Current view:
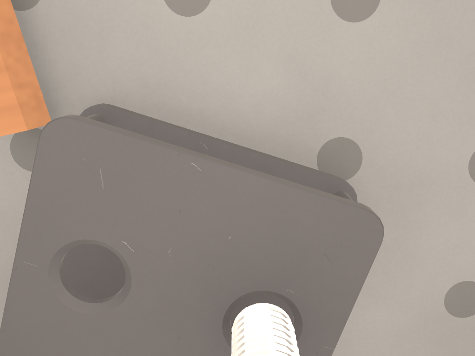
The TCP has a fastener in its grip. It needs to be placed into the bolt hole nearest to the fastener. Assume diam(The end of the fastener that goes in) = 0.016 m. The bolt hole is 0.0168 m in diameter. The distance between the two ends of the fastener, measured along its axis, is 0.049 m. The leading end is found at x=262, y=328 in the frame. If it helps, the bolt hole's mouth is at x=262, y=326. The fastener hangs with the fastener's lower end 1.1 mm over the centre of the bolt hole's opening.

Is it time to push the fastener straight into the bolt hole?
Yes. It's lined up and straight, so slide it straight in.
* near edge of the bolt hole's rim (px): x=259, y=297
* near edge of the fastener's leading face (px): x=260, y=303
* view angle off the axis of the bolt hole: 34 degrees
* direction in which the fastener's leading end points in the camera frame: [0.00, -0.27, 0.96]
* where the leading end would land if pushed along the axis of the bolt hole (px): x=262, y=326
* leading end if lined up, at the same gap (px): x=262, y=329
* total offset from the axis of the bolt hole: 0.1 mm
